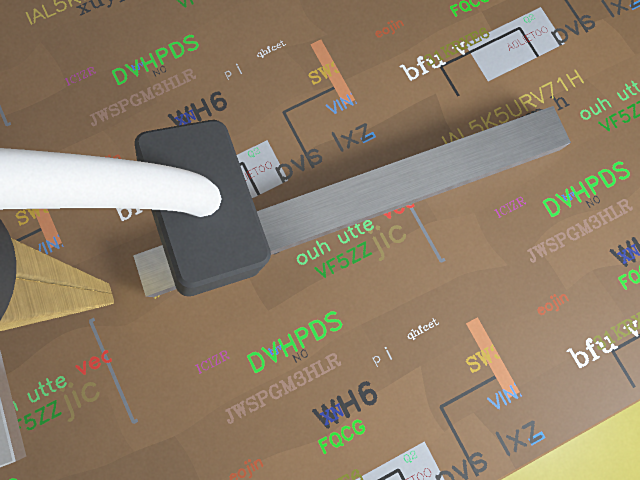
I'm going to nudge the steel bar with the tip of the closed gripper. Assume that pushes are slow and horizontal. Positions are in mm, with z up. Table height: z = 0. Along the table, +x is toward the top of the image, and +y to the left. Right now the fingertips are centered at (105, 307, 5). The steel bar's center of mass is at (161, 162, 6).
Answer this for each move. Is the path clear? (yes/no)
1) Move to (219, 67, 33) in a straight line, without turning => no
